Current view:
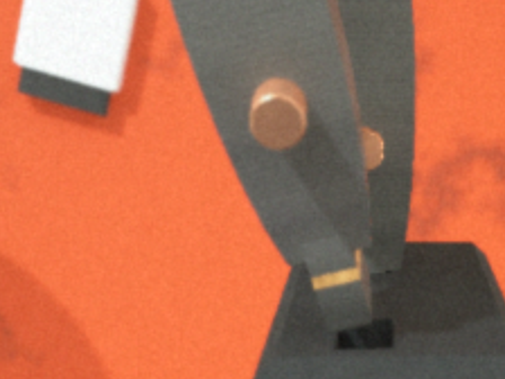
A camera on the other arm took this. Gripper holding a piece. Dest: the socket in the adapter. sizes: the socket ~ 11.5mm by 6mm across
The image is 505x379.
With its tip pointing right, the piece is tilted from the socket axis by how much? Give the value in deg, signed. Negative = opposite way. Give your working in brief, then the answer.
Tip at [350, 305]
20 mm back along its center line: [295, 121]
If it were straight, that would be at [345, 105]
The difference has a component of 49.6 px left
At about 10.49 px/mm, that's 49.6 / 10.49 = 4.7 mm
Its tail end leans asin(4.7 / 20) = 14° that way, so its tip points right
Answer: +14

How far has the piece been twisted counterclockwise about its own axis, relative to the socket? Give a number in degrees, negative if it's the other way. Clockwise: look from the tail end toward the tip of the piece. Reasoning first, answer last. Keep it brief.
Across its tip, its midline runs from [330, 310] to [370, 301]
Matched to the socket, that would run from [330, 310] to [370, 301]
So it's rolled about 0°
Answer: 0

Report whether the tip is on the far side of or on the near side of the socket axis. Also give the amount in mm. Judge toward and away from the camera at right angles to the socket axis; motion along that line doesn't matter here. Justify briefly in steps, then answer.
Tip at [350, 305], socket at [364, 333]
Gap along the axis ≈ 2.8 mm
Pushed straight in, it lands at [351, 331]
Its miss has a component of 2.1 px to the far side
Scale that way ≈ 2.62 px/mm
Offset = 2.1 / 2.62 = 0.8 mm
Answer: 0.8 mm to the far side

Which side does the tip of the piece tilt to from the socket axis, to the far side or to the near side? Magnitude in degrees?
13° to the far side
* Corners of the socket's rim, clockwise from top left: [338, 319], [392, 318], [393, 348], [333, 349]
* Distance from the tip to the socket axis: 1.6 mm
